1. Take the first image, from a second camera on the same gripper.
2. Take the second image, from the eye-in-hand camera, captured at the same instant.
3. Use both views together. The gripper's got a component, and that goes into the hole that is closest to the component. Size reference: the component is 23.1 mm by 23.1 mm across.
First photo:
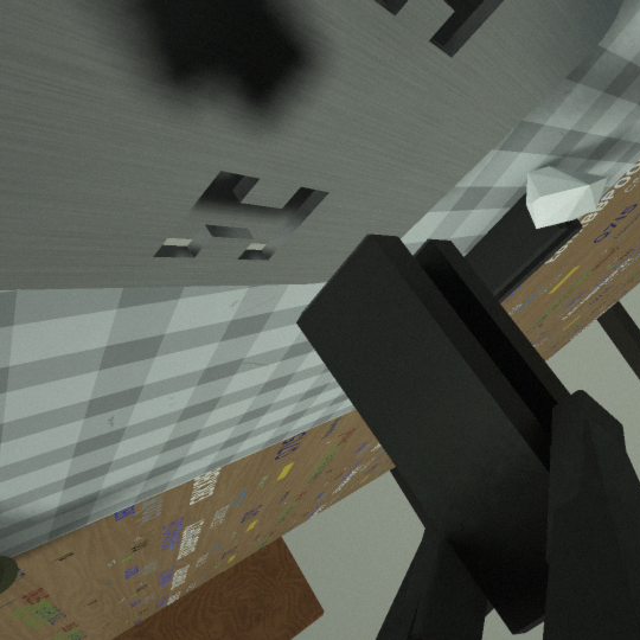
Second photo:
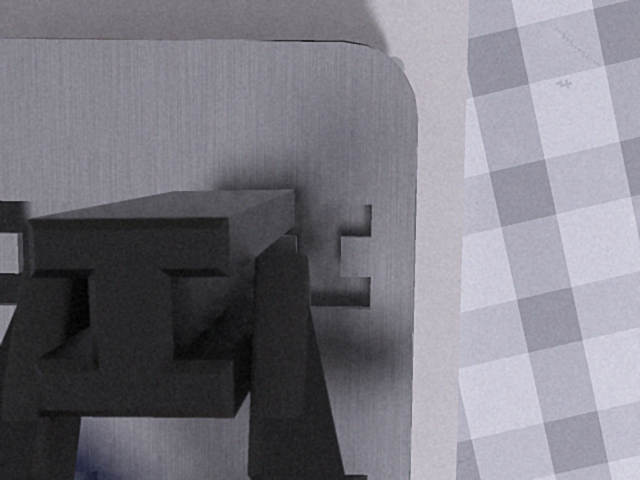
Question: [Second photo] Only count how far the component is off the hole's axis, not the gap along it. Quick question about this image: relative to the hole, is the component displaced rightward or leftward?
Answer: It's displaced leftward.
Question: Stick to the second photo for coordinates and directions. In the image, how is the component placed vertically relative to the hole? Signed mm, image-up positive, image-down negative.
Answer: +4.6 mm
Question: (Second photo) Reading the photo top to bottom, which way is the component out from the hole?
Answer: Toward the top
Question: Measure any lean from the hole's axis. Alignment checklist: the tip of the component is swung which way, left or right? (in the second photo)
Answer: right
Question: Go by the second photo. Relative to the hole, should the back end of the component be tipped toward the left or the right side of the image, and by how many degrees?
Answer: Toward the right side, 4 degrees
